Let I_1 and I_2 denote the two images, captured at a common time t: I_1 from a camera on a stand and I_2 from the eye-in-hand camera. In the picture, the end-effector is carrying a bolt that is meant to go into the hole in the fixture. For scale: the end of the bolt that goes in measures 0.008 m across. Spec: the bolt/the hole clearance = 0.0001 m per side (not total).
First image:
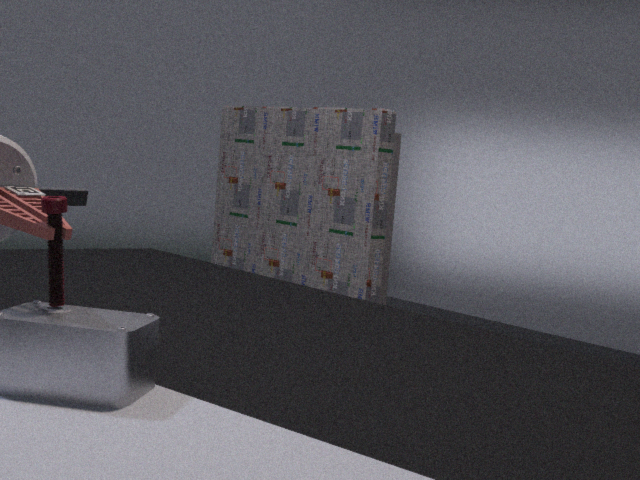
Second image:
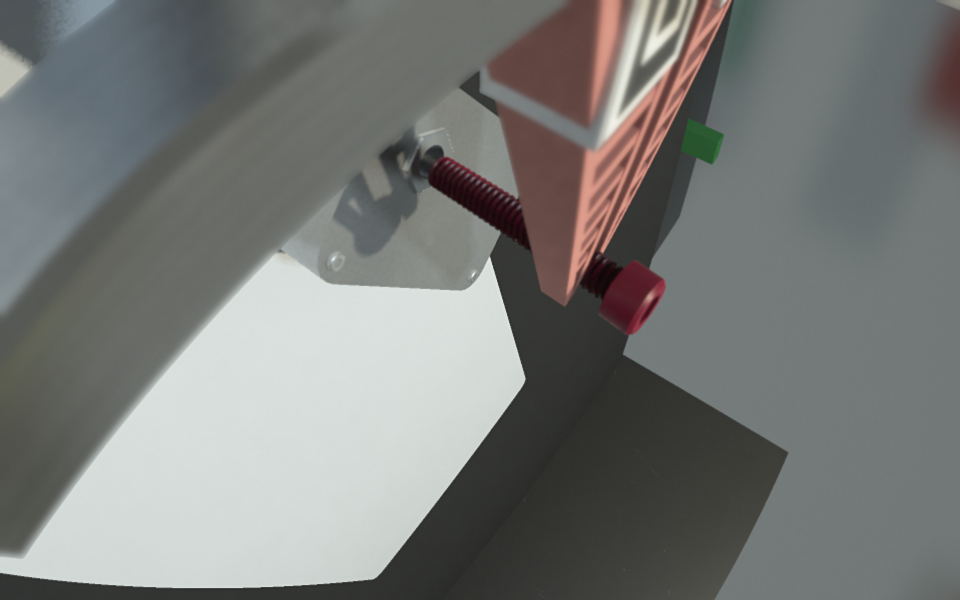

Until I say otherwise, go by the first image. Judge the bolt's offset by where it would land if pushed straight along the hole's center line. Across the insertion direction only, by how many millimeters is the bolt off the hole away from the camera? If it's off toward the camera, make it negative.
-1.8 mm
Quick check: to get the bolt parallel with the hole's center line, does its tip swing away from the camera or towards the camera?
Towards
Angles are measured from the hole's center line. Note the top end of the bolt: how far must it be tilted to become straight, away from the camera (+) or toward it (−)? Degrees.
4°
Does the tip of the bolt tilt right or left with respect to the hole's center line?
Right
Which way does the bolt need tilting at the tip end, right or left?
Left
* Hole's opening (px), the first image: [54, 307]
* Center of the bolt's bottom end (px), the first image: [56, 304]
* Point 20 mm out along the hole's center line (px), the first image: [57, 269]
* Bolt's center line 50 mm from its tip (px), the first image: [54, 207]
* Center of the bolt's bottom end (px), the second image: [439, 171]
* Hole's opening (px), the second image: [431, 162]
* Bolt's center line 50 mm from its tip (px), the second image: [627, 294]
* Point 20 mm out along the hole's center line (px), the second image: [504, 195]
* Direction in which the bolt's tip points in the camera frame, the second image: [-0.73, -0.56, 0.41]
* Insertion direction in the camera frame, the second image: [-0.79, -0.47, 0.39]
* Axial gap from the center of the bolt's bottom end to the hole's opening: 1.9 mm
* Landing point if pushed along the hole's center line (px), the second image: [433, 168]
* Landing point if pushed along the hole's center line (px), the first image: [56, 308]
